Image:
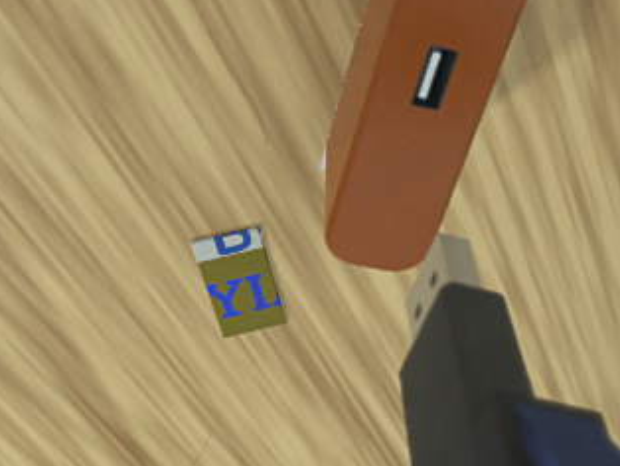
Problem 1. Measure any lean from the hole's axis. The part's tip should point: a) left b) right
b

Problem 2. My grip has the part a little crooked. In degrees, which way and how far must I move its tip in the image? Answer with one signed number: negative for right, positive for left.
-2.1°

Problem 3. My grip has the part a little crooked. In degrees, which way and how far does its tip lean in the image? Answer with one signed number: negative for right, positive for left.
2.1°

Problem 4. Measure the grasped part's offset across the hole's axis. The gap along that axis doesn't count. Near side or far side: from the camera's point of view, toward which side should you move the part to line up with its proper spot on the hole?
Far side

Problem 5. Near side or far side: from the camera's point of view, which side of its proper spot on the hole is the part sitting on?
Near side

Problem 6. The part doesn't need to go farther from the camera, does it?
Yes, it does.

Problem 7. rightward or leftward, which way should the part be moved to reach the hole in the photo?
rightward

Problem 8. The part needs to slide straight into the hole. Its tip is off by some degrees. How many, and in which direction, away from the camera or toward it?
2.0 degrees, away from the camera.

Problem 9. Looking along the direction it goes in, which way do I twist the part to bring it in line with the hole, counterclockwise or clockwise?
Twist it 4.8° counterclockwise.

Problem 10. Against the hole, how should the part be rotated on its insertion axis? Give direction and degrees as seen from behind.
Anticlockwise 4.8°

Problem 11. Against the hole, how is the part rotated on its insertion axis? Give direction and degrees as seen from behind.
Clockwise 4.8°
